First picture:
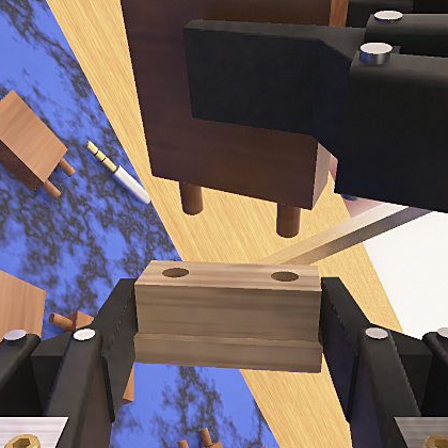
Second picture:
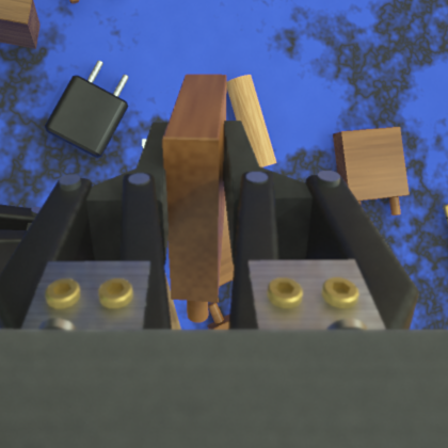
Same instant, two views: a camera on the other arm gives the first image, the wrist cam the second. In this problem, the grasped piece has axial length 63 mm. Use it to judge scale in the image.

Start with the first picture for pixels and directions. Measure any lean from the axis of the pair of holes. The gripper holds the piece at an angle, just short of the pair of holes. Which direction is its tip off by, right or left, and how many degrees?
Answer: Right, 2 degrees
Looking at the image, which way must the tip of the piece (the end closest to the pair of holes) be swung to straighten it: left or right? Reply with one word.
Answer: left
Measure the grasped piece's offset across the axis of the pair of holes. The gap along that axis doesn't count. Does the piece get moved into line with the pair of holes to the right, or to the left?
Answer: left
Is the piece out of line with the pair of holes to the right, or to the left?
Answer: right
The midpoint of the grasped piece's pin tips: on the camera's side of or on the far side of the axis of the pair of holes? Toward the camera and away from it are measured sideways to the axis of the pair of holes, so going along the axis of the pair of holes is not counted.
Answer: far side
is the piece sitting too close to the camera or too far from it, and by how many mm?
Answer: too far from the camera, 15 mm
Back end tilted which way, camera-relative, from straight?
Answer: Toward the camera.
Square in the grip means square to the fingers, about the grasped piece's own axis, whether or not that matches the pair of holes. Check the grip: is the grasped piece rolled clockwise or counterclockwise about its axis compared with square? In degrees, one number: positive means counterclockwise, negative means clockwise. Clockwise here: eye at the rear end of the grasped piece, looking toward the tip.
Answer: -6
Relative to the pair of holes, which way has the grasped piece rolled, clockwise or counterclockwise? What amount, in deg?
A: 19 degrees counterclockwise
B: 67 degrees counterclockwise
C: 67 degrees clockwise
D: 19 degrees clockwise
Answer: D
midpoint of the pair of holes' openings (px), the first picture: (229, 274)
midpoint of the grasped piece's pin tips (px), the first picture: (238, 220)
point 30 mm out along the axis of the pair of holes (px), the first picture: (229, 160)
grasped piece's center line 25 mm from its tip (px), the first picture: (235, 140)
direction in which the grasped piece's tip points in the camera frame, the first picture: [0.07, 0.68, 0.73]
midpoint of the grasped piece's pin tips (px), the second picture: (201, 281)
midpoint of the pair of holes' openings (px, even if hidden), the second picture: (147, 299)
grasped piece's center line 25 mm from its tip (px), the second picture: (200, 218)
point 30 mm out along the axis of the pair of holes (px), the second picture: (178, 224)
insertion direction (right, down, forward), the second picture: [-0.33, 0.87, 0.38]
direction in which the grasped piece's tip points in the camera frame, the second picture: [0.04, 0.88, 0.47]
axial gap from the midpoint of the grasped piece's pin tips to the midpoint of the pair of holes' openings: 11 mm
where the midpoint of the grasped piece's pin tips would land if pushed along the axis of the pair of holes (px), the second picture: (190, 306)
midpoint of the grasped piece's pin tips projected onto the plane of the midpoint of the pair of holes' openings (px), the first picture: (238, 256)
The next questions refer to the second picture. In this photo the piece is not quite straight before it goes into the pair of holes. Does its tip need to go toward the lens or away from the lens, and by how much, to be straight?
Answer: Toward the lens, 10°
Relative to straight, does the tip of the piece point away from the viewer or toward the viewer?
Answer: away
